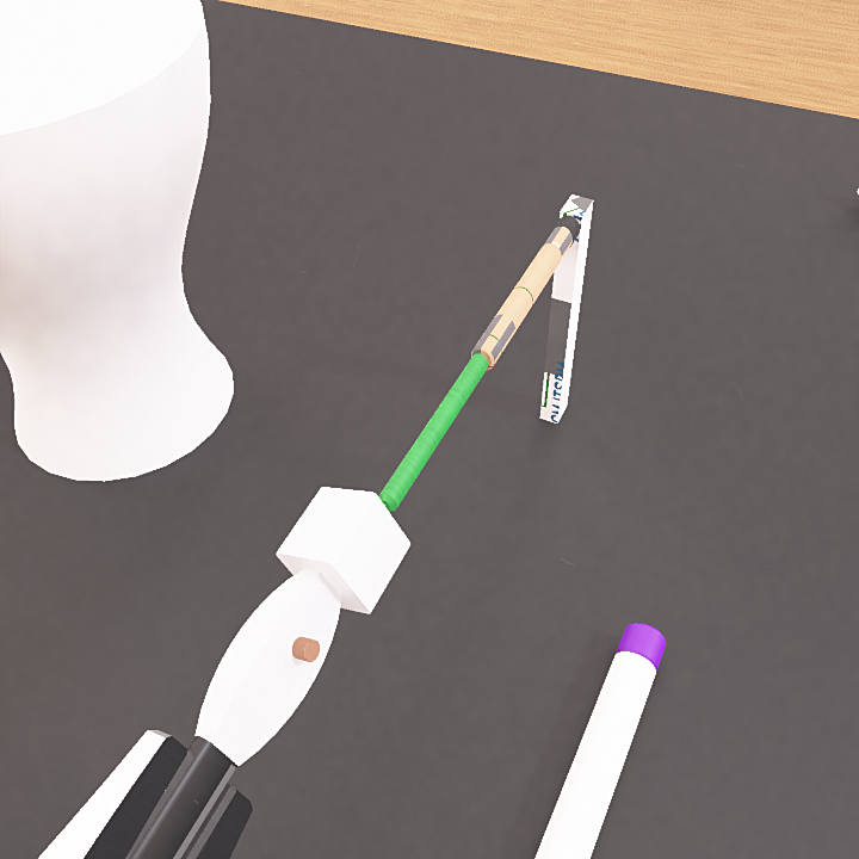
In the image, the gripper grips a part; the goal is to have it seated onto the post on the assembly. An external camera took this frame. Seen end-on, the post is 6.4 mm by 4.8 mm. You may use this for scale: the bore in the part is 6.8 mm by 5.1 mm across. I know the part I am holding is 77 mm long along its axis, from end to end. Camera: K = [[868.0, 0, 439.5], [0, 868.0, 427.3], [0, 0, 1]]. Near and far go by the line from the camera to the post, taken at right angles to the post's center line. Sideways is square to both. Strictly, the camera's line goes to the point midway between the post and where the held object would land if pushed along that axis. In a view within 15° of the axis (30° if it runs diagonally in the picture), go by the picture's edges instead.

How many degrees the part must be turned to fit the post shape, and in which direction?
24° clockwise
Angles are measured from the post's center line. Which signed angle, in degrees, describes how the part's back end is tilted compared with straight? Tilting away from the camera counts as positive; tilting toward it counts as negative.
+4°
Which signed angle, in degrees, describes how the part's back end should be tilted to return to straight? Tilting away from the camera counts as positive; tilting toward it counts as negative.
-4°
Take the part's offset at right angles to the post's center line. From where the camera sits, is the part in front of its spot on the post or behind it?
in front
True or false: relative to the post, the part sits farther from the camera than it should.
False
